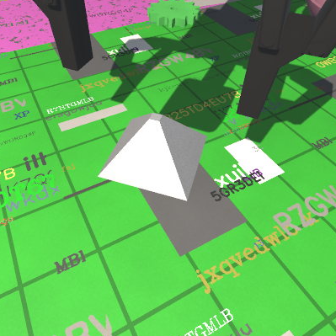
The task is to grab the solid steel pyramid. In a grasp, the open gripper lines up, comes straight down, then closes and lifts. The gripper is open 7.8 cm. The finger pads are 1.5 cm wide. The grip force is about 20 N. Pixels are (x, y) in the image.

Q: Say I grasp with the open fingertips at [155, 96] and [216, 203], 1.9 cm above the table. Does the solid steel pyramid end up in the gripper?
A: No
